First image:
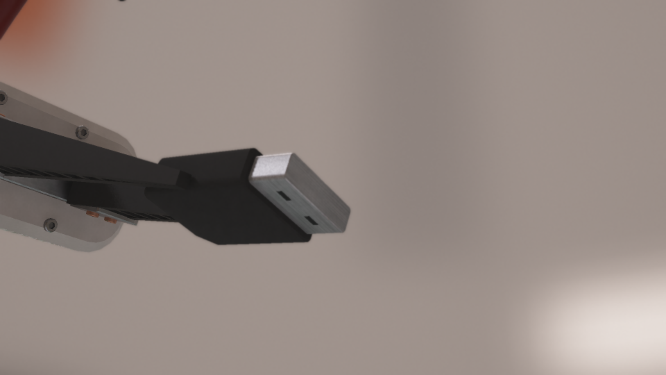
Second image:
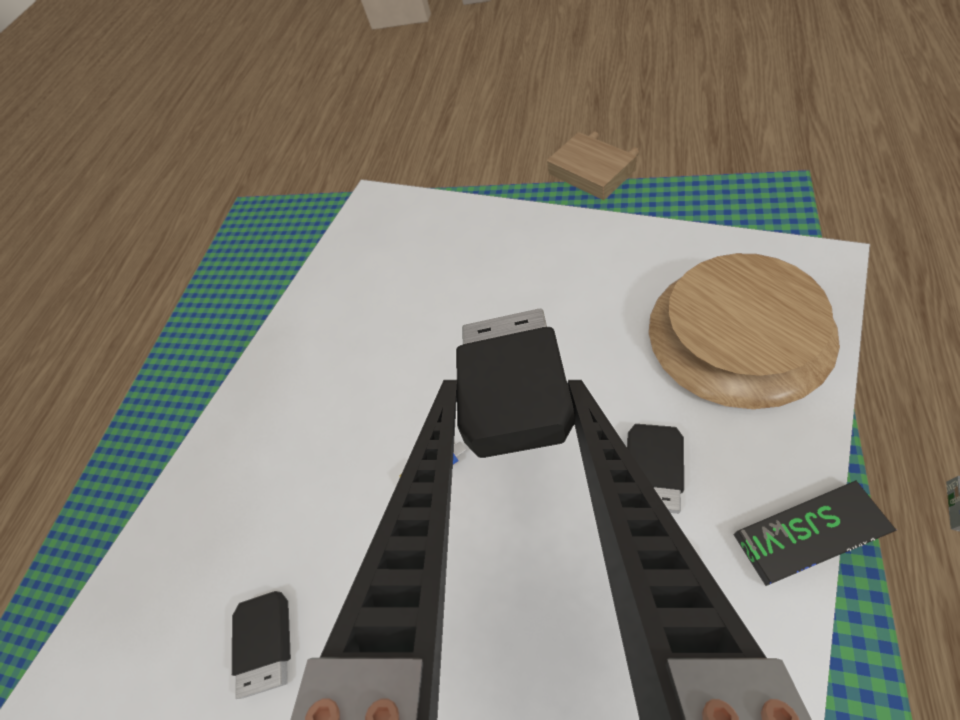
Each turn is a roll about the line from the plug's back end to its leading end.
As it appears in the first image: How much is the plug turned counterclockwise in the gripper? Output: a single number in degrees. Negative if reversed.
-14
